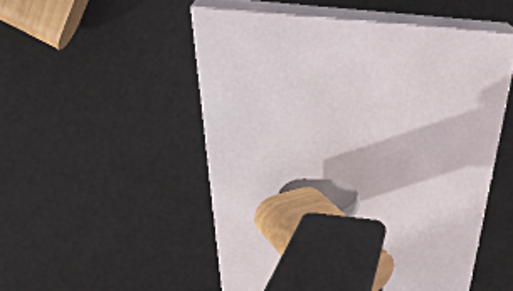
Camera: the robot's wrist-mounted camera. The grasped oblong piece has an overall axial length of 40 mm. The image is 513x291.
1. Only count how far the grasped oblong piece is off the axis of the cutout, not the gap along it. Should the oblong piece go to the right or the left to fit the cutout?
It should go to the right.
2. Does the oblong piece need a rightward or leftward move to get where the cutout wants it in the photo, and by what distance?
Rightward, 9.0 mm
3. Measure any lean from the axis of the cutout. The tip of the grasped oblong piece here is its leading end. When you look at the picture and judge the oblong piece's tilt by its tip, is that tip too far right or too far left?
The tip is too far left.
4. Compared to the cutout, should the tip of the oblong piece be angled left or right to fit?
Right.
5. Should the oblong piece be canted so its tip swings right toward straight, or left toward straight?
Right
